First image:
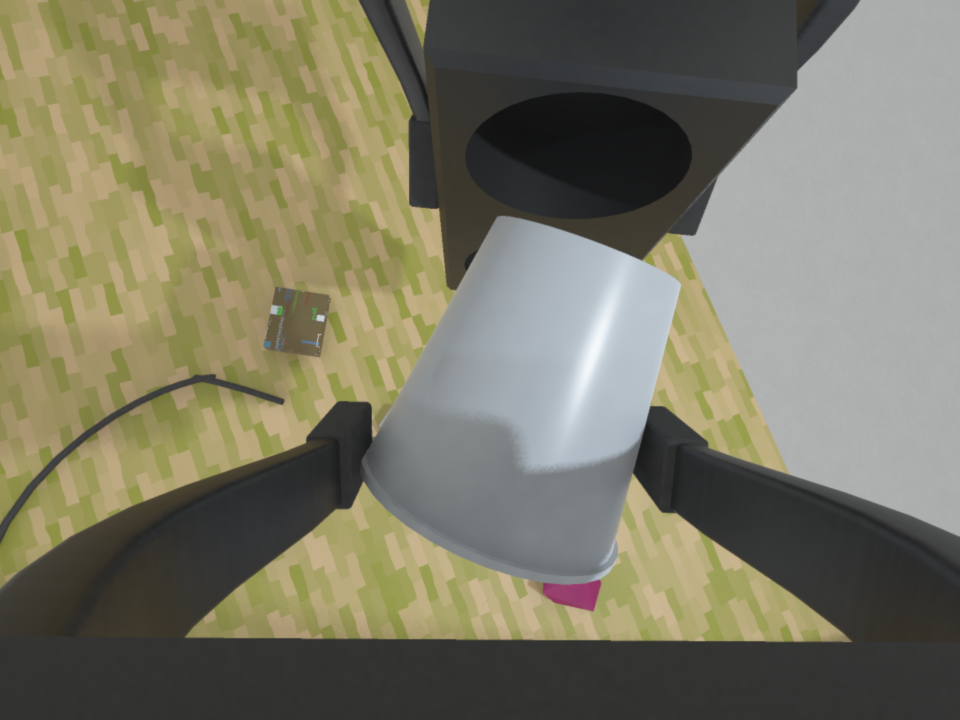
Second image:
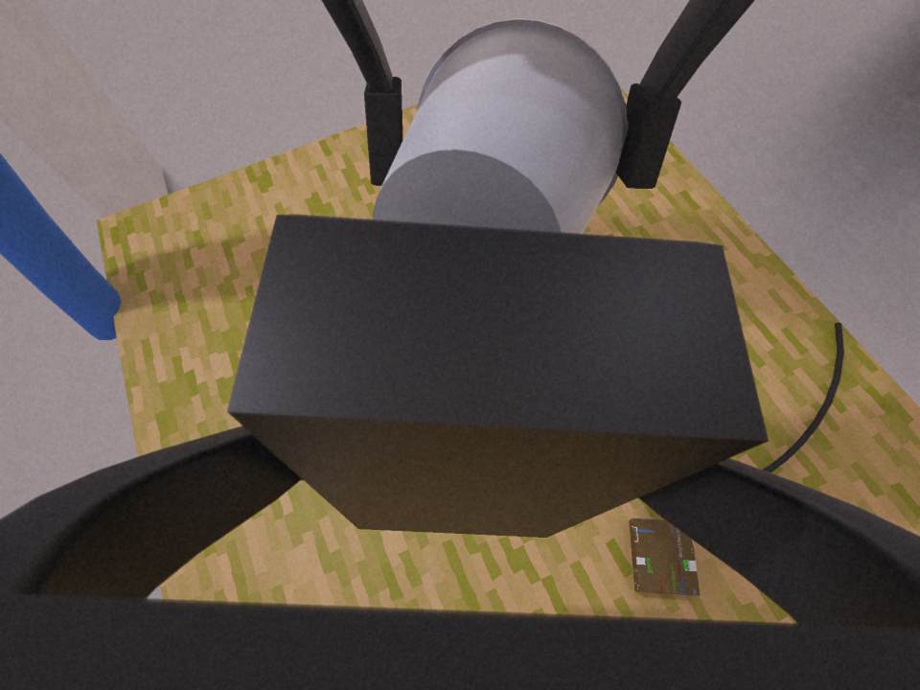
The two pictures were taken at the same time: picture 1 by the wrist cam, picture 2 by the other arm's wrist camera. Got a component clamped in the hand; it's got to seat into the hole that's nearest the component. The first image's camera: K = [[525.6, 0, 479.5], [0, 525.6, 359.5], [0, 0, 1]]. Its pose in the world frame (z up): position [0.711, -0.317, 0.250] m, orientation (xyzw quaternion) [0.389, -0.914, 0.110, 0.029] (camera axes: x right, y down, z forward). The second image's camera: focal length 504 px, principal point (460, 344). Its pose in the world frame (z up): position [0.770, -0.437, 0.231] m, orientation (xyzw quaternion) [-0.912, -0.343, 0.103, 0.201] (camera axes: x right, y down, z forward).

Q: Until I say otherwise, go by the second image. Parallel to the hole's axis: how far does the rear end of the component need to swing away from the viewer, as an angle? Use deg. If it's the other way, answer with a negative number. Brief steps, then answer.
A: Leading end at (464, 247)
50 mm back along its center line: (505, 164)
If it were straight, that would be at (469, 107)
The difference has a component of 45.9 px away from the viewer
At about 2.68 px/mm, that's 45.9 / 2.68 = 17.1 mm
Its rear end leans asin(17.1 / 50) = 20° that way, so its leading end points toward the viewer
Answer: -20
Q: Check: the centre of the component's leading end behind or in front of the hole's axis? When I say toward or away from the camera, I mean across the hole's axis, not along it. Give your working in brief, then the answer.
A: The second image: leading end at (464, 247), hole at (485, 314)
The first image: leading end at (586, 252), hole at (574, 168)
Let g be the gap along the axis, d the offset away from the second image's camera, and s the offset to the right in the second image
s ≈ -5.4 mm
In the second image it looks 16.4 mm out along the axis: 0.87 g - 0.49 d - 0.01 s = 16.4
In the first image it looks 19.9 mm out along the axis: 0.85 g + 0.51 d - 0.12 s = 19.9
Solving: g = 20.7 mm, d = 3.3 mm
Answer: Behind
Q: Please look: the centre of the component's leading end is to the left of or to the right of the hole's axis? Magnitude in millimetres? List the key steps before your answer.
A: Leading end at (464, 247), hole at (485, 314)
Gap along the axis ≈ 20.6 mm
Pushed straight in, it lands at (461, 321)
Its miss has a component of 24.0 px to the left
Scale that way ≈ 4.45 px/mm
Offset = 24.0 / 4.45 = 5.4 mm
Answer: 5.4 mm left
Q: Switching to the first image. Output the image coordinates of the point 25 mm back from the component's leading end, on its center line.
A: (549, 344)
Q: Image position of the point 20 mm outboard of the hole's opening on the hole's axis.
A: (568, 242)
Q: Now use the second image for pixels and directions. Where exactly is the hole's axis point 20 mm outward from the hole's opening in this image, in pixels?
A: (486, 241)
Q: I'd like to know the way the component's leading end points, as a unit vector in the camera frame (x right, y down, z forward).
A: [-0.27, 0.66, -0.70]
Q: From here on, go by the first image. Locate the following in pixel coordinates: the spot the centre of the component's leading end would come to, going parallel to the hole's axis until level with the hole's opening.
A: (590, 178)
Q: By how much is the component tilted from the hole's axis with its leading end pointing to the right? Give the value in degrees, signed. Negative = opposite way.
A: 18
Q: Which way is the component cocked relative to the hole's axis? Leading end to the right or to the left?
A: Right
